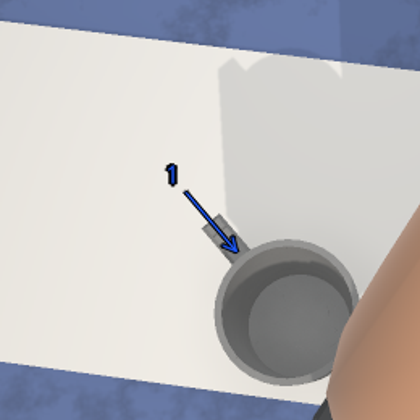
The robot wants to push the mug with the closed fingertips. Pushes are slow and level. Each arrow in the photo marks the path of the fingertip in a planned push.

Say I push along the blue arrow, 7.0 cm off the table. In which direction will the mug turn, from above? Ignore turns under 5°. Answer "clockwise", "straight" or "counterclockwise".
straight
